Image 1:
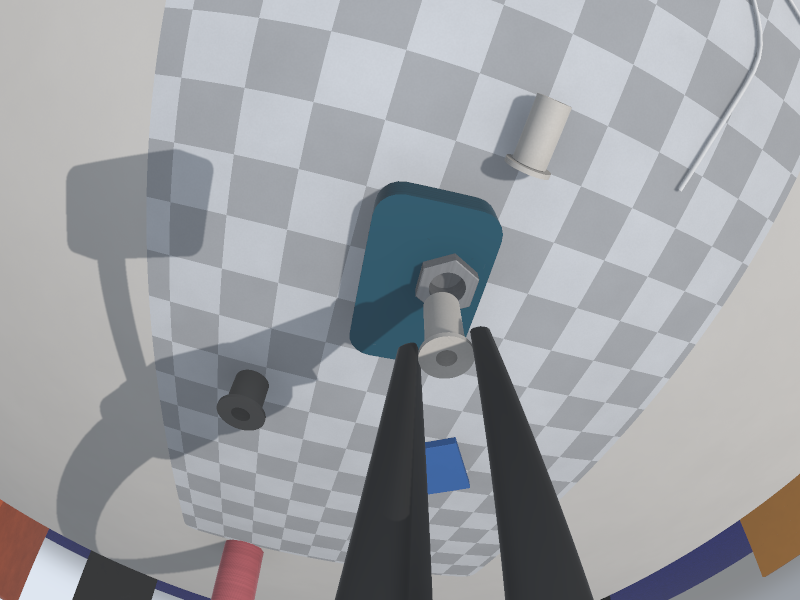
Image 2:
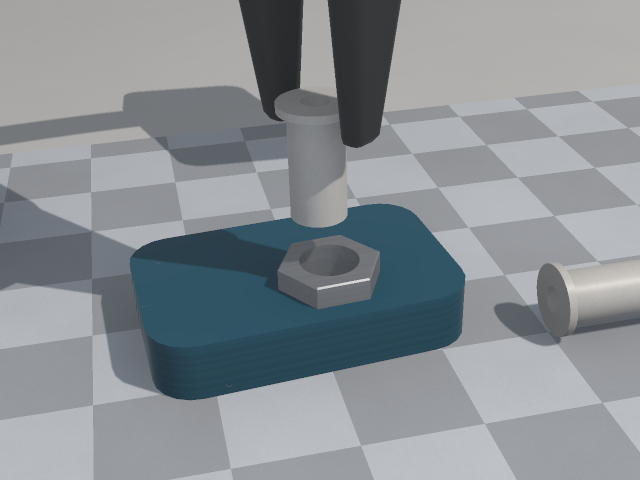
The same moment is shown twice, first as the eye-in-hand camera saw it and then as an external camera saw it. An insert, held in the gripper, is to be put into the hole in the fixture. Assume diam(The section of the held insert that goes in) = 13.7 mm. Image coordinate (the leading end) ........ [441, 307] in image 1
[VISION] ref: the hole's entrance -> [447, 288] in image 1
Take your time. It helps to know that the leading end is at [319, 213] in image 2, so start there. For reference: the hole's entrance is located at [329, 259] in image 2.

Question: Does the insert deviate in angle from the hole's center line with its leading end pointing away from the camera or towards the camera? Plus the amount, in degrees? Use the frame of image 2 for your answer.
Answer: 0.0°
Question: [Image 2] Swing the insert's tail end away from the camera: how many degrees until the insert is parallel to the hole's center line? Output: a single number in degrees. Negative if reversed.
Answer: 0.0
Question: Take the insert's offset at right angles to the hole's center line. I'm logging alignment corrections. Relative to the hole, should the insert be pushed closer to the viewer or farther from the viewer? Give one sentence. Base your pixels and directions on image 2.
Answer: It should be pushed closer to the viewer.
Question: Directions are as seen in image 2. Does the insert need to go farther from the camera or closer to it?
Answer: Closer to the camera, by 2 mm.
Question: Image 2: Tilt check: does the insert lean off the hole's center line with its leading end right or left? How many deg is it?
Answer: 0.0°
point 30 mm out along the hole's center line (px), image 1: [453, 336]
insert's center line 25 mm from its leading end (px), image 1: [445, 351]
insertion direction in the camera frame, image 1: [0.02, -0.57, 0.82]
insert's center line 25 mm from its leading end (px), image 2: [316, 116]
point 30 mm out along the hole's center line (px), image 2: [326, 146]
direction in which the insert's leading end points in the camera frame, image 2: [0.03, 0.87, 0.50]
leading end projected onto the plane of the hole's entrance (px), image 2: [320, 255]
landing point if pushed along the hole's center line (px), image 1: [439, 290]
